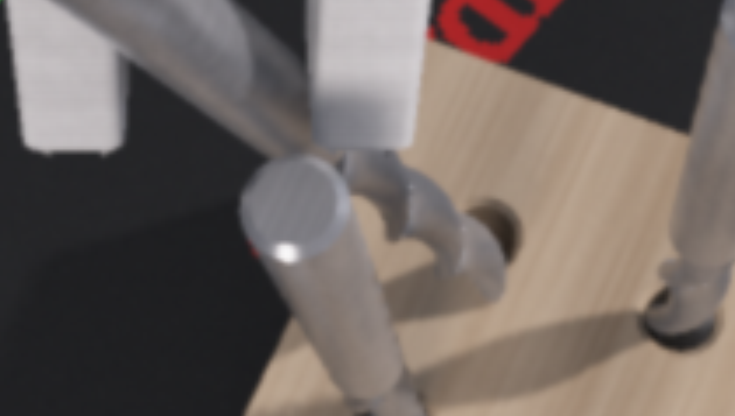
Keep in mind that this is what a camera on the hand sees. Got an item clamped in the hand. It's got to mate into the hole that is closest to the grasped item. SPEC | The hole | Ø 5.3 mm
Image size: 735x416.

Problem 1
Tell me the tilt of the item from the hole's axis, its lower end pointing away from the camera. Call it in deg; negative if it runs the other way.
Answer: 3
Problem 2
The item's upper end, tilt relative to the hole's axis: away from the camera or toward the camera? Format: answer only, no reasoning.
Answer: Toward
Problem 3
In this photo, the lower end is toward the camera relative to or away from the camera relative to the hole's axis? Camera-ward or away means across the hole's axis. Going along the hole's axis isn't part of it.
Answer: Toward
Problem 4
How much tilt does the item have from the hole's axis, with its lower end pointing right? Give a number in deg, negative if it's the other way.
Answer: 12
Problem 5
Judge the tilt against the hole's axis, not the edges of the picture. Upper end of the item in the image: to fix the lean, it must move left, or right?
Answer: right
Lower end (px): (486,273)
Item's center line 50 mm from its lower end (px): (239,74)
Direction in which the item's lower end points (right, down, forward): [0.39, 0.11, 0.92]
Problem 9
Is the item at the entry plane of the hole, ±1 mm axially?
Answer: Yes
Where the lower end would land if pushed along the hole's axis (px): (486,274)
